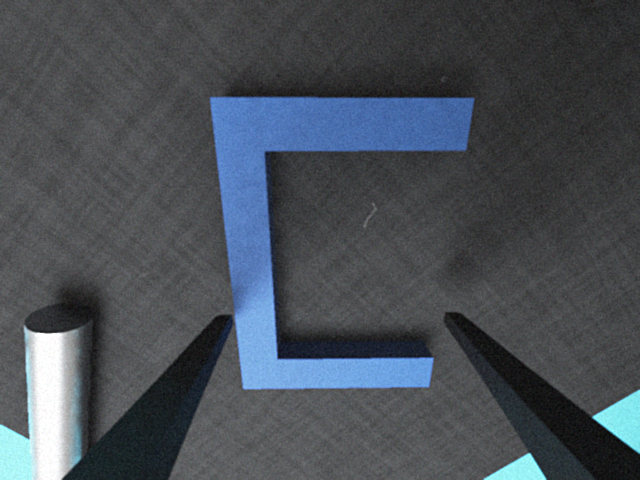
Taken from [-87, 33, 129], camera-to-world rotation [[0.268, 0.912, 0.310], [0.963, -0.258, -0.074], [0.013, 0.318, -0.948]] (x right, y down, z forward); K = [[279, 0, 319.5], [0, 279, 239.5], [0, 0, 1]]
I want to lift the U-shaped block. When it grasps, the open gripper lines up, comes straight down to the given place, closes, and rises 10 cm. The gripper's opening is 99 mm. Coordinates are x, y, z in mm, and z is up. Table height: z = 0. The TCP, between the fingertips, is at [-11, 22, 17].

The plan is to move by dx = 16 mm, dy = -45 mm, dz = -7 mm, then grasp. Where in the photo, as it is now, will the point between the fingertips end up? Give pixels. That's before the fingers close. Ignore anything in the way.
[261, 355]

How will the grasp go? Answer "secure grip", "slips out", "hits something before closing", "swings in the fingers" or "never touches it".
hits something before closing

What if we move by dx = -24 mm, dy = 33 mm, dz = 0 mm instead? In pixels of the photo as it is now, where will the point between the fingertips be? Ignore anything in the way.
[398, 254]

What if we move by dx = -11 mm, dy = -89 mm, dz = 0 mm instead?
[154, 343]
